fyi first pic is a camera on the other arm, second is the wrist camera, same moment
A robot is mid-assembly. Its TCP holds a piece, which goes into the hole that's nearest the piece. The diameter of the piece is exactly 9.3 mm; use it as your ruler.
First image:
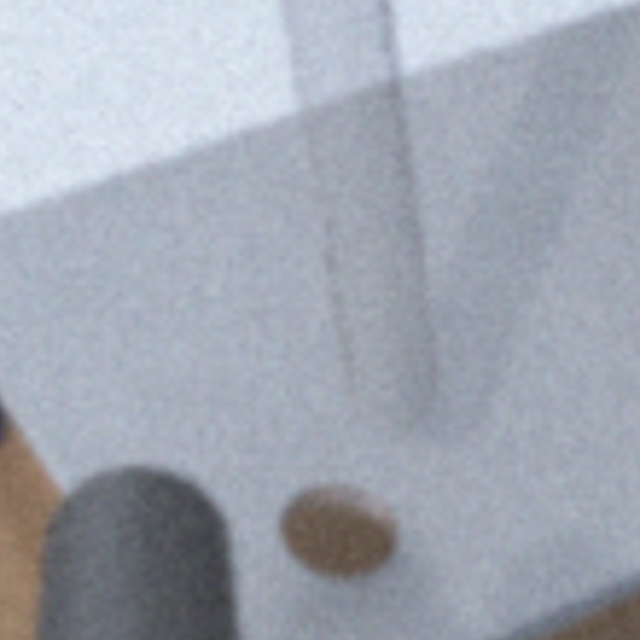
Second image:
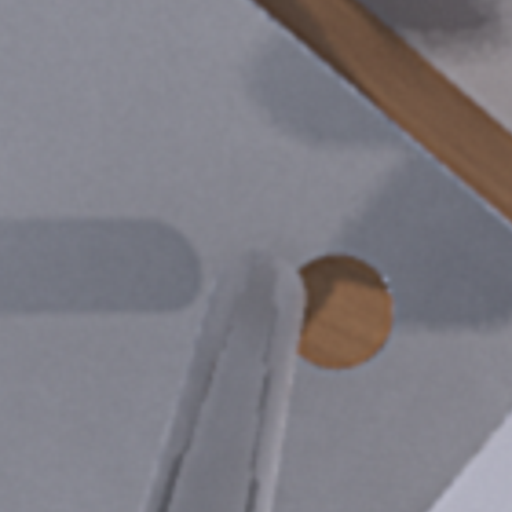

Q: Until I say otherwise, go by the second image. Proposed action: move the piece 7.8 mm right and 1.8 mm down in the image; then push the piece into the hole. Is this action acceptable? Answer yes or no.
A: No. Tilt the piece's rear end 14° up in the image, pivoting on its leading end. Then make that move, and push it straight in.
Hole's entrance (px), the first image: (339, 530)
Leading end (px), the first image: (395, 400)
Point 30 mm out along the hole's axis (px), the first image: (373, 323)
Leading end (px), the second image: (257, 297)
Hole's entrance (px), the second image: (336, 312)
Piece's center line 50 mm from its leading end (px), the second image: (217, 466)
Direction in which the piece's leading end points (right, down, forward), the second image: [0.04, -0.41, 0.91]
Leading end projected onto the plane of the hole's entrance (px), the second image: (261, 295)
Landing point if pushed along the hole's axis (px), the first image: (380, 479)
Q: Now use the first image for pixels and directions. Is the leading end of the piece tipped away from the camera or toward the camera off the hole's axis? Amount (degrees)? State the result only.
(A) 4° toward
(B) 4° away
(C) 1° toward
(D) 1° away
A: A
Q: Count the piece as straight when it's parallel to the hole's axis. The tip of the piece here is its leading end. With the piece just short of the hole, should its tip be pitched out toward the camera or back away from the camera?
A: Back away from the camera
